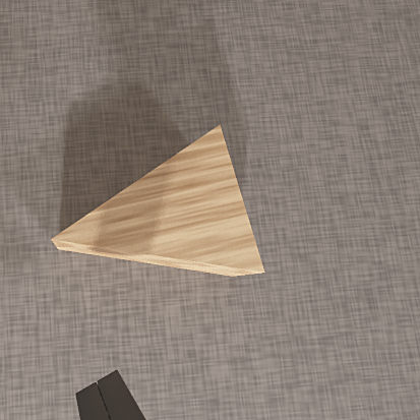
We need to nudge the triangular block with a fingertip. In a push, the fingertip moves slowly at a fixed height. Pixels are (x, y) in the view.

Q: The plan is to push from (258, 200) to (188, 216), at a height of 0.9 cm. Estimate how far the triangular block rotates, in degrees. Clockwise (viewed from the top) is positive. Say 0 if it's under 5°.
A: 0
